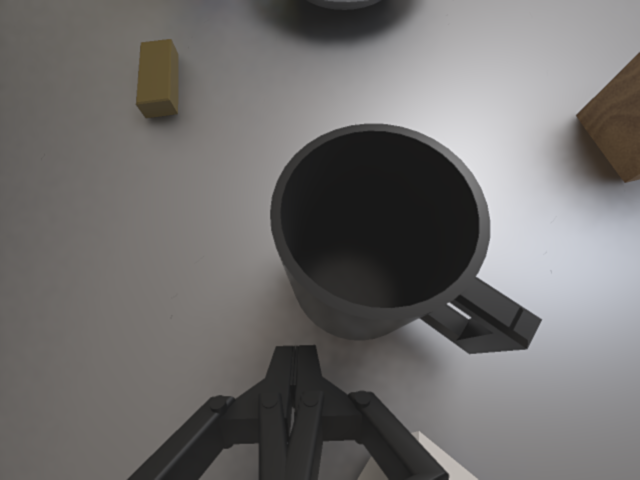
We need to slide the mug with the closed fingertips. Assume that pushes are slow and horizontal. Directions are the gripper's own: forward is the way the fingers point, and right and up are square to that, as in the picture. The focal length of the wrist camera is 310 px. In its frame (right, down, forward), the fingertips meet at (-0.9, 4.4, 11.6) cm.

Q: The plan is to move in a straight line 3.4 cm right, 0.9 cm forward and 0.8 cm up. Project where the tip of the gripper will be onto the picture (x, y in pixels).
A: (383, 319)

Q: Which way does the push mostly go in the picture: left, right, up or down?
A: right

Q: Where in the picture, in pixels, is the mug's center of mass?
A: (374, 260)

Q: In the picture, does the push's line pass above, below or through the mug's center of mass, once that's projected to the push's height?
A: Below it

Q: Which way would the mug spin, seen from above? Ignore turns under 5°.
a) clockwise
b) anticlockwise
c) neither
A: b

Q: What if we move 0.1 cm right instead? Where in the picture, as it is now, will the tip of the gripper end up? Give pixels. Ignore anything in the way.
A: (300, 357)

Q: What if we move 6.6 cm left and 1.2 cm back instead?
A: (97, 392)

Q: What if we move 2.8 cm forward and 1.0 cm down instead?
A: (301, 326)

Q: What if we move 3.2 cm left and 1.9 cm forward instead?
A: (224, 325)
